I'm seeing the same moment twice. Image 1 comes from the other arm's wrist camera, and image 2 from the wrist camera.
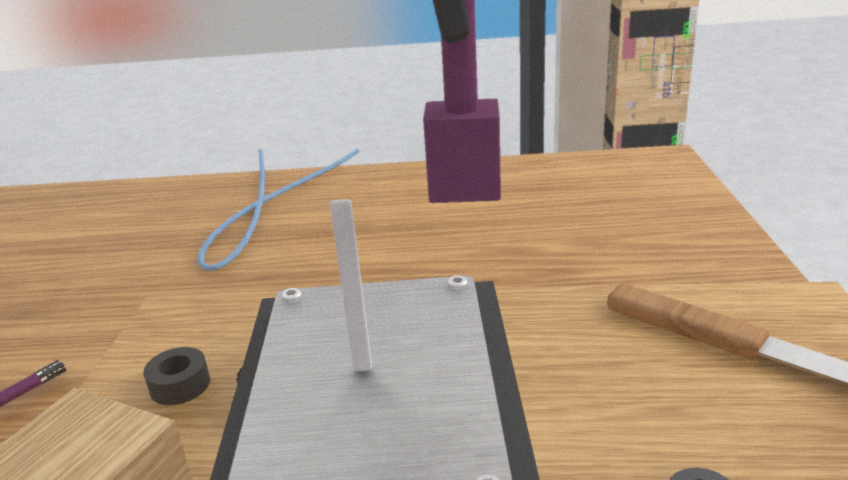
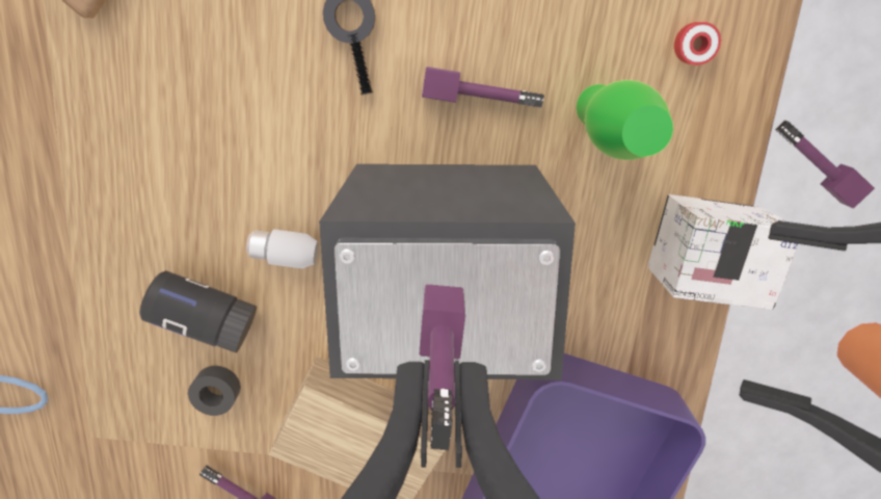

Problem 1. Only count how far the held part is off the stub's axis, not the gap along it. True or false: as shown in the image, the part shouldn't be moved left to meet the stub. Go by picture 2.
False

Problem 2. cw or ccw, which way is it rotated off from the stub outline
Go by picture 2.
cw

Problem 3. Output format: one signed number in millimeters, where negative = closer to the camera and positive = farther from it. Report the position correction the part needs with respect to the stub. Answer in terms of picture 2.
29.4

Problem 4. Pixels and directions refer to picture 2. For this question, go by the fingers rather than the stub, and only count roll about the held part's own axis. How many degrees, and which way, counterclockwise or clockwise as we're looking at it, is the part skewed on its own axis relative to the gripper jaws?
5.2 degrees clockwise

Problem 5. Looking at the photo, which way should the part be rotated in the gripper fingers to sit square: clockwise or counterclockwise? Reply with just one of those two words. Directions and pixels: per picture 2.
counterclockwise
